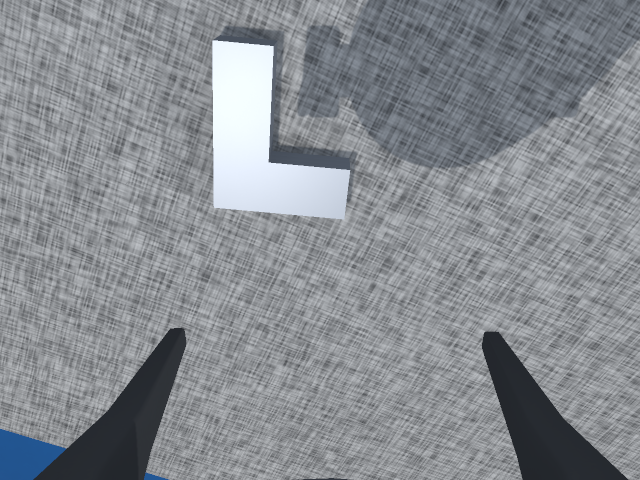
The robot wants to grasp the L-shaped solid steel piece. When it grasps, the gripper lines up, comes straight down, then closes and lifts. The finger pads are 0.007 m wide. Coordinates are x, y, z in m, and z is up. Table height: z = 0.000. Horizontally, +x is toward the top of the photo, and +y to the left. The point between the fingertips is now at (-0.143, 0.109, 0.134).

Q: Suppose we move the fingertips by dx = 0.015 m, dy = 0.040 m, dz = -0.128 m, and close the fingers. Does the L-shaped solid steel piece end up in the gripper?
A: Yes.

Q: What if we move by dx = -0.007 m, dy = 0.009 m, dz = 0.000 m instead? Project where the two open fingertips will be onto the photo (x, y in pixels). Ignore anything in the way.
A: (157, 356) and (446, 359)

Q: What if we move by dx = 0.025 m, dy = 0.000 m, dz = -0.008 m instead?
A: (179, 240) and (487, 242)

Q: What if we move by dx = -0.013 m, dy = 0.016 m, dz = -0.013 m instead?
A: (148, 341) and (411, 344)

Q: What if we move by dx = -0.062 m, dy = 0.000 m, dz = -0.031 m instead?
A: (225, 414) and (438, 417)

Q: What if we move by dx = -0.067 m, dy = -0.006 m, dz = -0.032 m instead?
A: (242, 423) and (452, 426)

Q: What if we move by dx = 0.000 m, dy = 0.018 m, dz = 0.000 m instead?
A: (119, 334) and (415, 338)

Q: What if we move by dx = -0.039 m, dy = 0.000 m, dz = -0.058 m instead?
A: (233, 322) and (432, 324)

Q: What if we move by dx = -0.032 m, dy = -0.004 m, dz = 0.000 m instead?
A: (211, 421) and (479, 425)
